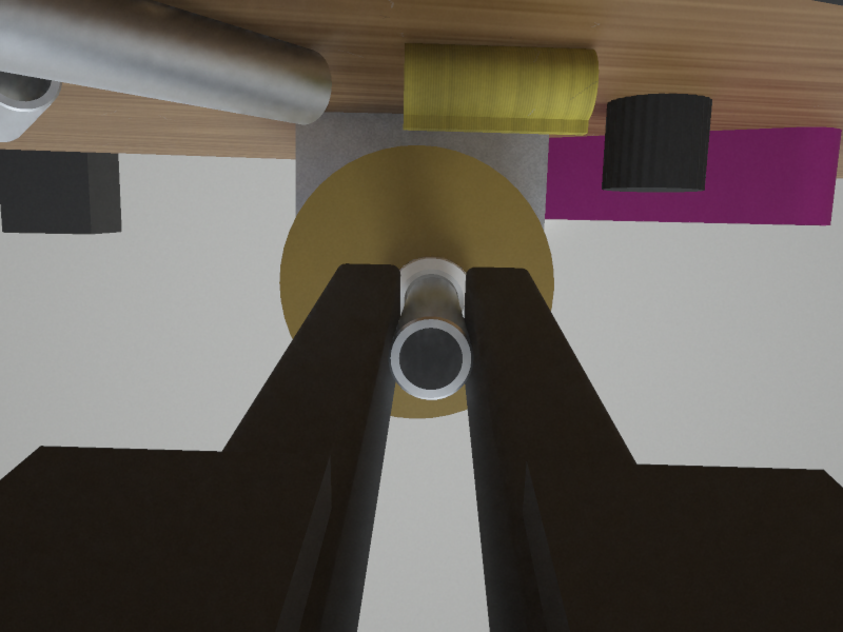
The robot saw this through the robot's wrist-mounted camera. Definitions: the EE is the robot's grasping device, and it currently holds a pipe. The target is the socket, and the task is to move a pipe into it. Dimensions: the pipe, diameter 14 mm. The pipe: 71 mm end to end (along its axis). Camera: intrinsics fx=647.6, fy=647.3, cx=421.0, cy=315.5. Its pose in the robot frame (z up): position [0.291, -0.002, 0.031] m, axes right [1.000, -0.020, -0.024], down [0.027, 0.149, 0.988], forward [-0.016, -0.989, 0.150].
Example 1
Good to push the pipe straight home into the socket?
Yes. It's lined up and straight, so push it straight in.

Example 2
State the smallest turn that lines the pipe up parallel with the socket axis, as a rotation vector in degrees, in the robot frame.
[0, 0, 0]

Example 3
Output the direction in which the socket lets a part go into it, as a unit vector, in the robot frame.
[0.00, -1.00, 0.00]

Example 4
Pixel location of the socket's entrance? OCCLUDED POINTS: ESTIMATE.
(431, 301)

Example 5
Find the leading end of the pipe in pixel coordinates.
(432, 302)

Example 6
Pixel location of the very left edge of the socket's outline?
(403, 301)

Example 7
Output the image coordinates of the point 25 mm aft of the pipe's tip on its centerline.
(432, 316)

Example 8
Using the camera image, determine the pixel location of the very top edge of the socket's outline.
(431, 274)

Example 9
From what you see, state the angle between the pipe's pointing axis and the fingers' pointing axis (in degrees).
9.0

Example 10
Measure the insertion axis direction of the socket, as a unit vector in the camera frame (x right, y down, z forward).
[0.02, -0.15, 0.99]

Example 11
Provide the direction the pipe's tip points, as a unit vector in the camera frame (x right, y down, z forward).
[0.02, -0.15, 0.99]

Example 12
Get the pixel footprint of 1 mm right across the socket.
3.6

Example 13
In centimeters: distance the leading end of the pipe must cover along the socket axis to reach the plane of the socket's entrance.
Hard to tell from nearly end-on: probably 0.00 to 1.70 cm. A look from the side would settle it.

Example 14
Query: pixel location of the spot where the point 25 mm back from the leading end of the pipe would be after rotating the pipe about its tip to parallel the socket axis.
(432, 316)

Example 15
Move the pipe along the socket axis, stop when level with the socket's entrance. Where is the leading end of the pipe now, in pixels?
(432, 301)

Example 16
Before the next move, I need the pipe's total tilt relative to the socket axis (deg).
0.0
